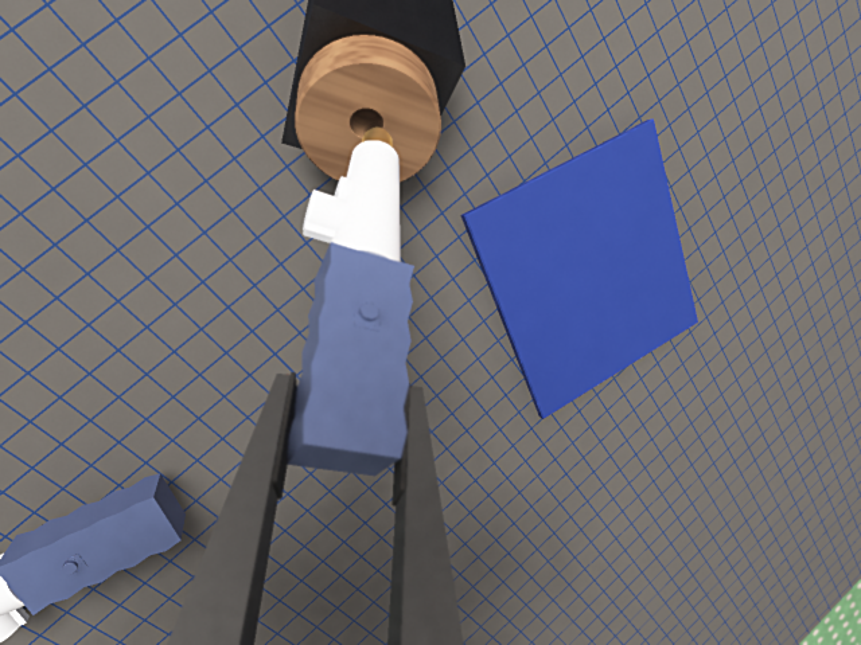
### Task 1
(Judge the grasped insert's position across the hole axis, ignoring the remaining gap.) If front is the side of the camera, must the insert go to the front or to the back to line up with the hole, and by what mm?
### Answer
To the front, 1 mm.
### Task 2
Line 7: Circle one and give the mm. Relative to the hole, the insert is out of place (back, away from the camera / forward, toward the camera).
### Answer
Back, away from the camera, 1 mm
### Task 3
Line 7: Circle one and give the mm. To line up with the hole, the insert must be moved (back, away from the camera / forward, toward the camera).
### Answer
Forward, toward the camera, 1 mm
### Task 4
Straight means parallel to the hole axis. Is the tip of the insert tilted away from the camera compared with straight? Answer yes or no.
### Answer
no
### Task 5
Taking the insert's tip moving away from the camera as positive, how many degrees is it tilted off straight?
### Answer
-3°
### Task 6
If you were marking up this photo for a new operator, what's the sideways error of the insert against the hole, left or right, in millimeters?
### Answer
Right, 3 mm
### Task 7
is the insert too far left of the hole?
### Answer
no
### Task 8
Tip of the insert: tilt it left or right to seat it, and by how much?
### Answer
Left by 6°
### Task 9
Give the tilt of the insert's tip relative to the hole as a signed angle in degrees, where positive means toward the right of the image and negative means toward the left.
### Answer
+6°
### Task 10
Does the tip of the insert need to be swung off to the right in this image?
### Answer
No.
